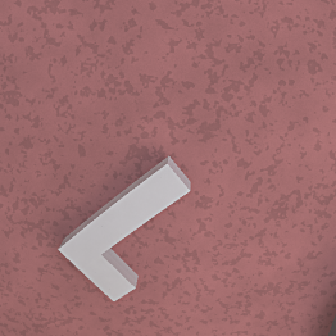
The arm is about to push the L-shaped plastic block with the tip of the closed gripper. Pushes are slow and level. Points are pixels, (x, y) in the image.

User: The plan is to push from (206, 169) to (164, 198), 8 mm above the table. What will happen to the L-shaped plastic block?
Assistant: It slides along with almost no turn.
